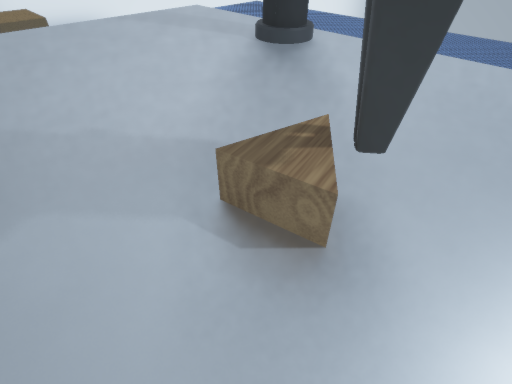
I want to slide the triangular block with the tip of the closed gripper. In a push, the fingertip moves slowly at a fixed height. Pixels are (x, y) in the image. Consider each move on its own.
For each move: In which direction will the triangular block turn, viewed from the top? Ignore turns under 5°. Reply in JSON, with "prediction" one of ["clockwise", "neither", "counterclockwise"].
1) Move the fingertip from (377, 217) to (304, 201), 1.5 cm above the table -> {"prediction": "clockwise"}
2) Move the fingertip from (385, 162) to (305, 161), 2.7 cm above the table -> {"prediction": "neither"}
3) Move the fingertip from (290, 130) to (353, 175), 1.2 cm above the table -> {"prediction": "clockwise"}
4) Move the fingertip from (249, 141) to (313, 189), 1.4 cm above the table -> {"prediction": "clockwise"}
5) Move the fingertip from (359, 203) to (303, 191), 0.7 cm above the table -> {"prediction": "neither"}
